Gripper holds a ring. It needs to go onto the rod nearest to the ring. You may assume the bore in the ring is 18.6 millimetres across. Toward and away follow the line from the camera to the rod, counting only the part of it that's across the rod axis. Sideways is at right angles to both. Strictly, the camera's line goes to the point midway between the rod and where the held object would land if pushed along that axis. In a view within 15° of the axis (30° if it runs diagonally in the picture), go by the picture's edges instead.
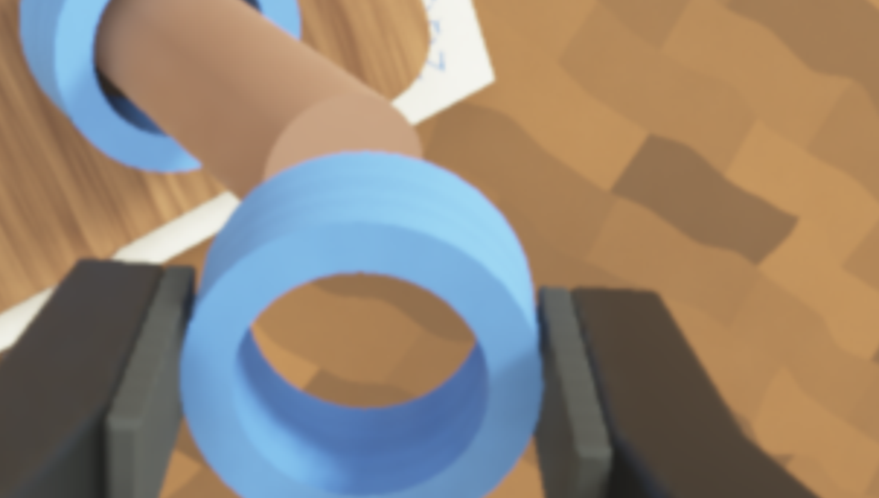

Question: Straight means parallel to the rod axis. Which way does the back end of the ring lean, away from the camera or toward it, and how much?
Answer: Toward the camera, 19 degrees.

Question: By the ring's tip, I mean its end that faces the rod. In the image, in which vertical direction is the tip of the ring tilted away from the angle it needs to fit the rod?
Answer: Up

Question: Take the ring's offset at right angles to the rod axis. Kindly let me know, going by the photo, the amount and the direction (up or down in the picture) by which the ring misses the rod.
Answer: Down, 6.6 mm
